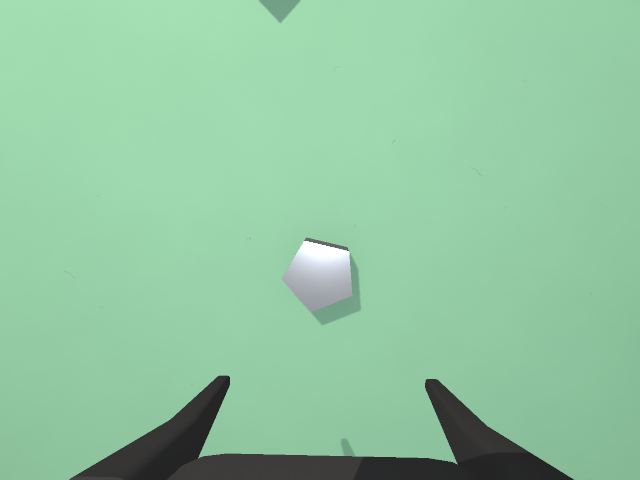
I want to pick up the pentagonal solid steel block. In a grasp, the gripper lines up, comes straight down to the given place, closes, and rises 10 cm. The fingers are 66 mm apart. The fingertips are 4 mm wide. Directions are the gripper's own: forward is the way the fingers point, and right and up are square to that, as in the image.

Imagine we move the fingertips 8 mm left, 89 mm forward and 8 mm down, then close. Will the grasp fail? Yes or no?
Yes

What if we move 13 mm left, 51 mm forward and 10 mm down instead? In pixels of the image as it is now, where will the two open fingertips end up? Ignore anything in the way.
(238, 339) and (367, 341)

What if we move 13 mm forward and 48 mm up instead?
(236, 236) and (419, 237)
